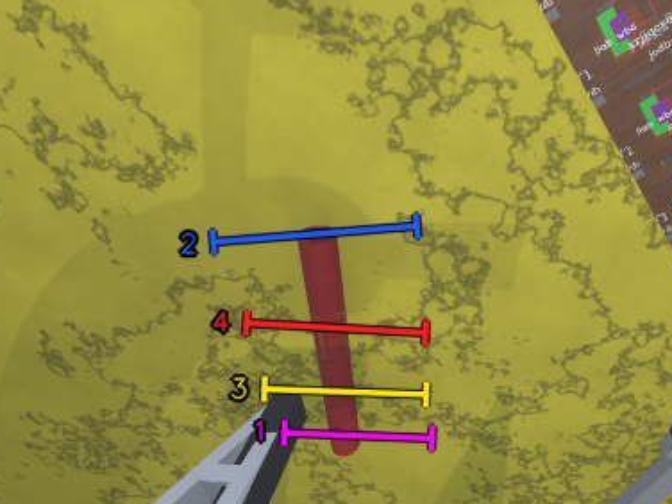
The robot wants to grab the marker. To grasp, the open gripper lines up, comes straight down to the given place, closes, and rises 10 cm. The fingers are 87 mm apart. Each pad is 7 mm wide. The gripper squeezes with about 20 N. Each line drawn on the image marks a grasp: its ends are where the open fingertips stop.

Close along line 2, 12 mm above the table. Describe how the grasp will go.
It slips out of the fingers as they lift.
